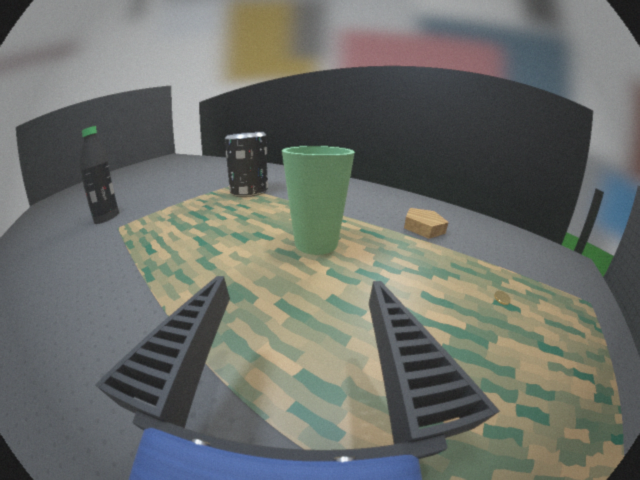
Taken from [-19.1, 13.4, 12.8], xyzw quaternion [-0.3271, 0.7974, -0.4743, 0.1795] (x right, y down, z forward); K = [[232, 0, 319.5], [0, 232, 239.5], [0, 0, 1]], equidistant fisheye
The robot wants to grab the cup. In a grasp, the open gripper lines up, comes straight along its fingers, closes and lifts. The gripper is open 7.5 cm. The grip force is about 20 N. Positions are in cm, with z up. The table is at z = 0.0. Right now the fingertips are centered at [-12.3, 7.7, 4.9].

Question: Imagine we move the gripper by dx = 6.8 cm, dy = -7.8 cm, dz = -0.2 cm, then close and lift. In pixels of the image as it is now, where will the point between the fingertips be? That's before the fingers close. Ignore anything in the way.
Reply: [312, 214]

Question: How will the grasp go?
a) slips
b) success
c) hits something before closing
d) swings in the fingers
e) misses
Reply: e
